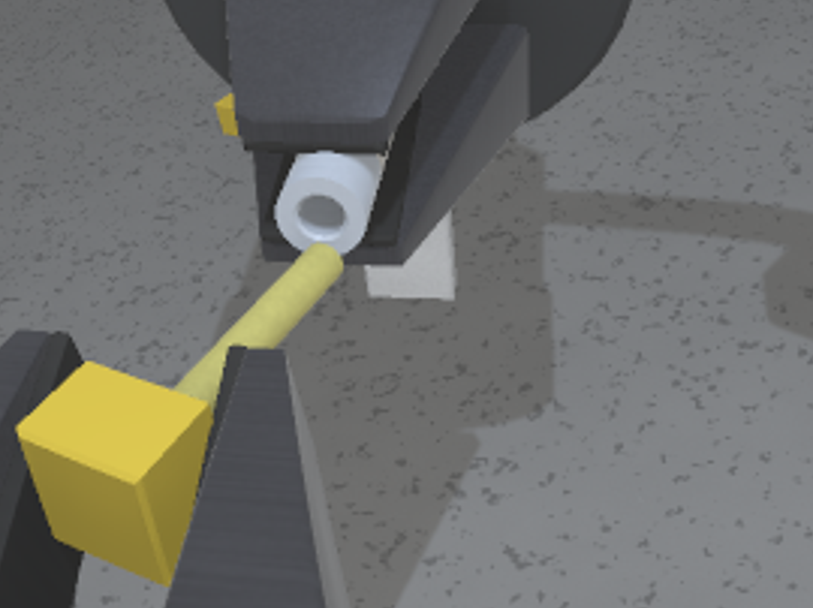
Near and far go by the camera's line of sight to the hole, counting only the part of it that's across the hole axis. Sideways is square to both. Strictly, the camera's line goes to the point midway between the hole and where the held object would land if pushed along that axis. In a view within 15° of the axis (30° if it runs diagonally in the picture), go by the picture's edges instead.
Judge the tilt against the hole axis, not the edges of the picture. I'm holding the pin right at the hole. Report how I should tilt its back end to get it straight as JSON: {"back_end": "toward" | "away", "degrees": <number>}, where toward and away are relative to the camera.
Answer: {"back_end": "toward", "degrees": 8}
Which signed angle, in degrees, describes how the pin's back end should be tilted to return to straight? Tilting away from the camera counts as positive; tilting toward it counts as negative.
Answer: -8°
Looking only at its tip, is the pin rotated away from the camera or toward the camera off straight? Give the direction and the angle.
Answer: Toward the camera, 8°
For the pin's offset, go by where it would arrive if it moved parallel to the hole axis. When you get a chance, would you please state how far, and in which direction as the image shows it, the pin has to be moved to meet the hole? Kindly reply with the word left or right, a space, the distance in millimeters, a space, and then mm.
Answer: left 2.0 mm
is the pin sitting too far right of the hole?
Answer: yes
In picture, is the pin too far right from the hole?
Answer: Yes
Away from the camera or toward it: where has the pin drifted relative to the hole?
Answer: Away from it
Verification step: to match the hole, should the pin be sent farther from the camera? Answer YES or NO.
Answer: NO
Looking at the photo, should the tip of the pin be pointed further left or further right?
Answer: It should be pointed further left.
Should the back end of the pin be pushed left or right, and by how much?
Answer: Right, 17°
